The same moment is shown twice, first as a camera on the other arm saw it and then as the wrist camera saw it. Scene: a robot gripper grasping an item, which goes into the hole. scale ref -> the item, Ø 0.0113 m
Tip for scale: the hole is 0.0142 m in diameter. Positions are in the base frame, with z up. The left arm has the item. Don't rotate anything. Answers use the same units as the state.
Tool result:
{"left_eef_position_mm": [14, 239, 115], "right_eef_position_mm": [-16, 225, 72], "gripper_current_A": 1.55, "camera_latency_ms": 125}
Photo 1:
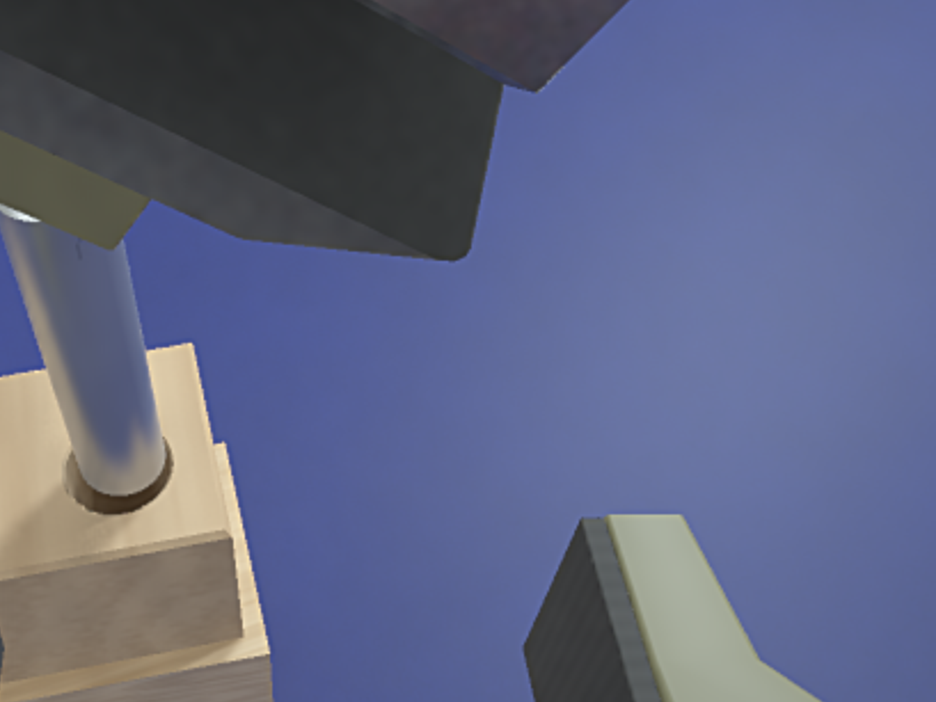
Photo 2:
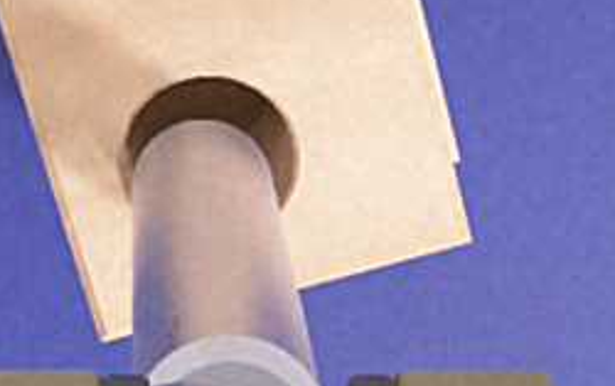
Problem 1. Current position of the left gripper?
[14, 239, 115]
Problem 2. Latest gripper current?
1.55 A
